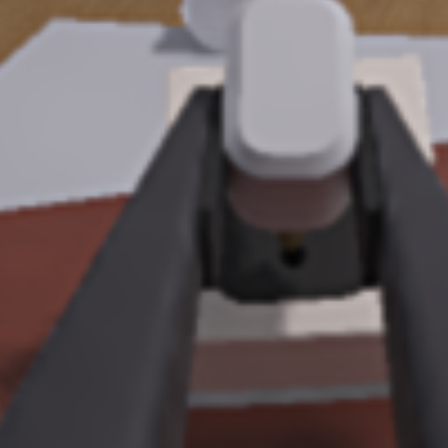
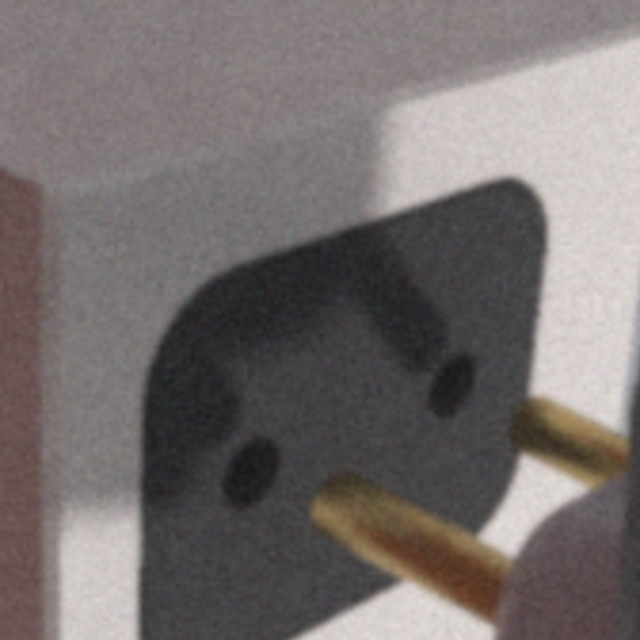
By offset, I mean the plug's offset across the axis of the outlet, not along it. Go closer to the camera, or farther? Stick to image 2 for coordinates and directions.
Closer.
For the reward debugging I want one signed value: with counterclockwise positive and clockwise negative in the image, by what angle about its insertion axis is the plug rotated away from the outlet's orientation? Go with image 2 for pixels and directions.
-3.1°
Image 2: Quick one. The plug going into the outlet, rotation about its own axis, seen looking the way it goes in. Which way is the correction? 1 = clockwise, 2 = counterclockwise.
2
